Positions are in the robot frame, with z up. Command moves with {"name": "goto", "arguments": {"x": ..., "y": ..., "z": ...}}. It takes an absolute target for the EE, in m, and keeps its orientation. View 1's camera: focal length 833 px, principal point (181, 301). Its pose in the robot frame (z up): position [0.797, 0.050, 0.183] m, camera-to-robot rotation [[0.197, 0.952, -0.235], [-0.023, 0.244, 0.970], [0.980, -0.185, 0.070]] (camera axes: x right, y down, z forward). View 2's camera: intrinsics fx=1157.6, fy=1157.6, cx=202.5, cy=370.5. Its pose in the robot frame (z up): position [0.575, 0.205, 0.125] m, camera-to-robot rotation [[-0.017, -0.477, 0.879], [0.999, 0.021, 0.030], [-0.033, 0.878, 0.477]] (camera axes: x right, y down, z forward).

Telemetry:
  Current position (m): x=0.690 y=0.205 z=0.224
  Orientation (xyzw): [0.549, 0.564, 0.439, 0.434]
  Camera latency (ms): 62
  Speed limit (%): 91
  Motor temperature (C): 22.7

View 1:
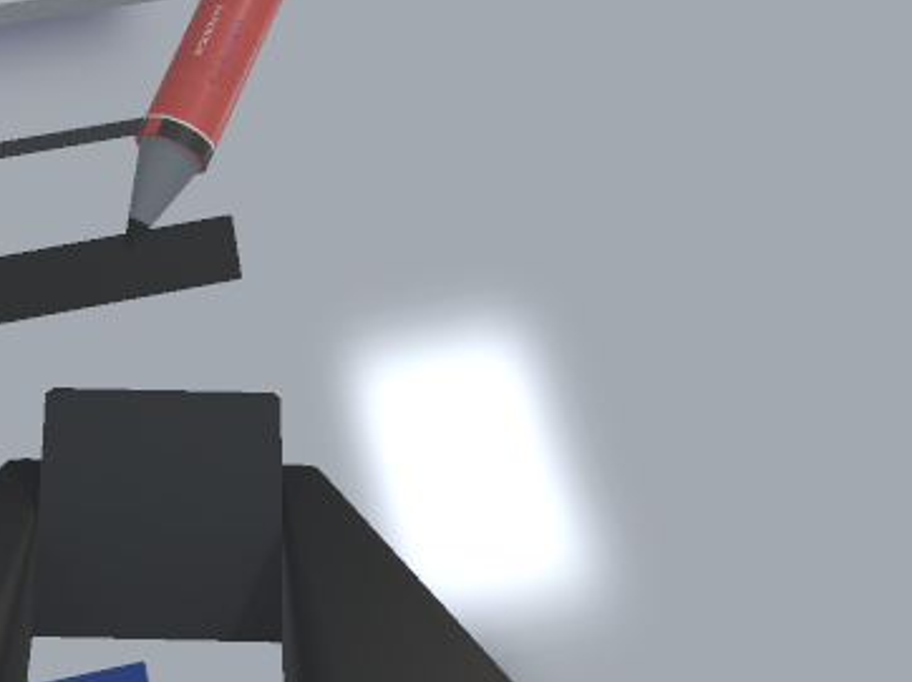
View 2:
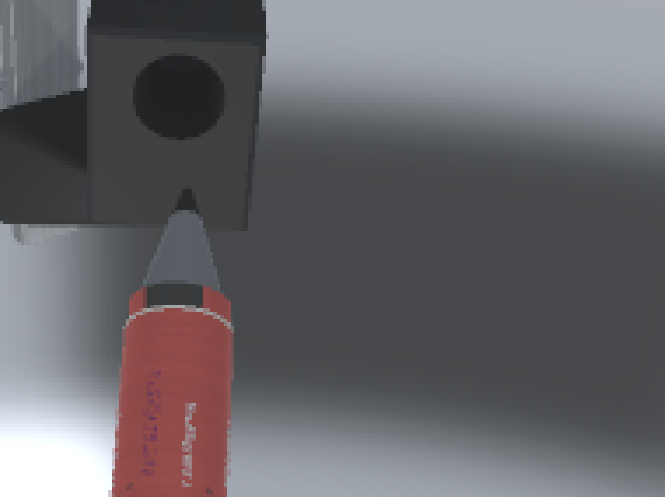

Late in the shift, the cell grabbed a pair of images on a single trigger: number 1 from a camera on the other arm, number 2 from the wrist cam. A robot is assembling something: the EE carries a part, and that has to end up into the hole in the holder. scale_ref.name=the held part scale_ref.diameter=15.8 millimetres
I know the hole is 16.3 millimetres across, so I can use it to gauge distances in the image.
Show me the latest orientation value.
[0.549, 0.564, 0.439, 0.434]

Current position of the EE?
x=0.690 y=0.205 z=0.224
